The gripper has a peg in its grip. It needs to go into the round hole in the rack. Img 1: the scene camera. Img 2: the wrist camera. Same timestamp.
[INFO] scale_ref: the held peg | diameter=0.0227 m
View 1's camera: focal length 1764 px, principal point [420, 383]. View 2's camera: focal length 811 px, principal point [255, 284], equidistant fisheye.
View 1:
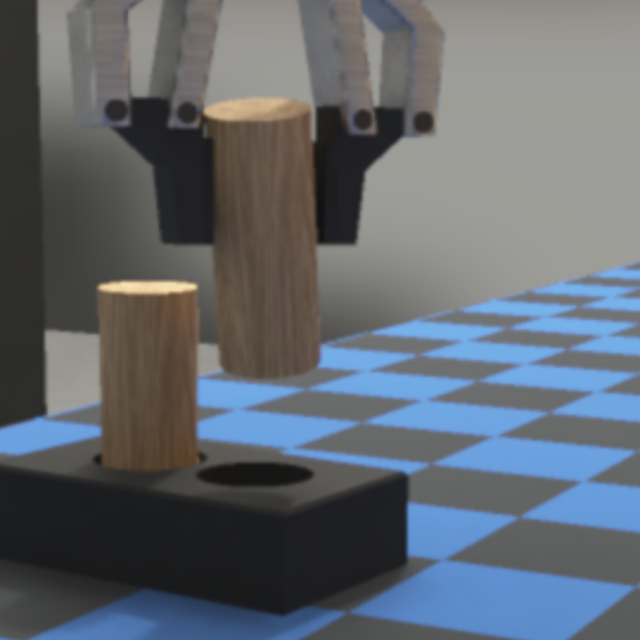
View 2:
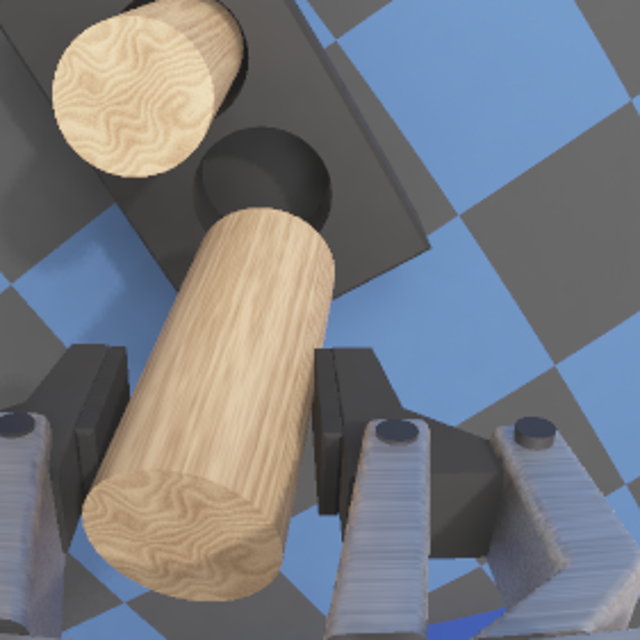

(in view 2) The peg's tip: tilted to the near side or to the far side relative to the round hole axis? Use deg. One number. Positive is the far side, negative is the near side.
-10
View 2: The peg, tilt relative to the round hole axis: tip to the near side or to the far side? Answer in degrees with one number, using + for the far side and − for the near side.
-10
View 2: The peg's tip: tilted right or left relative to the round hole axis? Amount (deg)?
Right, 6 degrees
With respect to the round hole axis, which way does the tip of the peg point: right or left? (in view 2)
Right
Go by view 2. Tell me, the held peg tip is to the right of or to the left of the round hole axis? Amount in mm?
Right, 2.5 mm
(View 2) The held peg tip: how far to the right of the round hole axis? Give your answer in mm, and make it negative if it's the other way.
2.5
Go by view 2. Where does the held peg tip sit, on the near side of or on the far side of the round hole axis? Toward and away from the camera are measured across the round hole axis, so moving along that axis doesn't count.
Far side
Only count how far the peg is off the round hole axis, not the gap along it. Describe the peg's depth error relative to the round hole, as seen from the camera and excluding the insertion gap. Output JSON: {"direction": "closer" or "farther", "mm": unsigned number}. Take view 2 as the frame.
{"direction": "farther", "mm": 4.2}
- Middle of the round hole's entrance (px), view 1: [255, 474]
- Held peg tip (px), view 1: [270, 361]
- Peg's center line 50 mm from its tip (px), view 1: [259, 141]
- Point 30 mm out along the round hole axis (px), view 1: [254, 344]
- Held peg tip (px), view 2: [265, 269]
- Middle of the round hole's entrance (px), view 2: [262, 195]
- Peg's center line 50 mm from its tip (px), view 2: [194, 495]
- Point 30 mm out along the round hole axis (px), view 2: [252, 251]
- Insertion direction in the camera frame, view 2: [0.06, -0.40, 0.92]
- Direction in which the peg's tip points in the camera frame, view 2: [0.17, -0.54, 0.83]
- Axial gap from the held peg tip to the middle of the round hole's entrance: 26.7 mm
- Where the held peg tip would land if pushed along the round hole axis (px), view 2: [271, 217]
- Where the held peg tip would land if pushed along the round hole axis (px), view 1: [270, 477]
